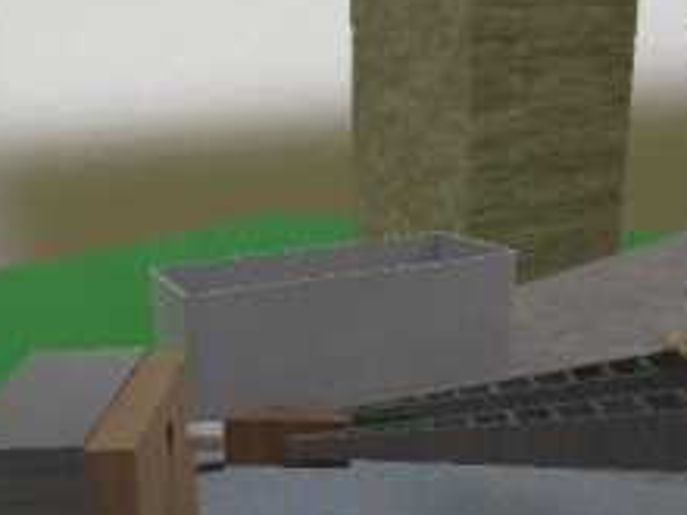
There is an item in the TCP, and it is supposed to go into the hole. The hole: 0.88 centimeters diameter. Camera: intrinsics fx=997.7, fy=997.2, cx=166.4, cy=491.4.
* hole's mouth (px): (170, 437)
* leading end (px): (187, 436)
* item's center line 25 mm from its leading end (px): (271, 438)
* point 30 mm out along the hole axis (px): (270, 434)
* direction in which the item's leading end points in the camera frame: [-0.98, -0.03, 0.20]
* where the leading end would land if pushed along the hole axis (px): (170, 437)
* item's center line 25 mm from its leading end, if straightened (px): (271, 434)
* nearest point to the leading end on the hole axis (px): (187, 437)
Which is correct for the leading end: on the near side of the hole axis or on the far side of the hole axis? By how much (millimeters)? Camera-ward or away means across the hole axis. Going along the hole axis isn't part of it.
Unclear from this view: probably between 8 mm to the near side and 15 mm to the far side. I'd look again from closer, or from another side.
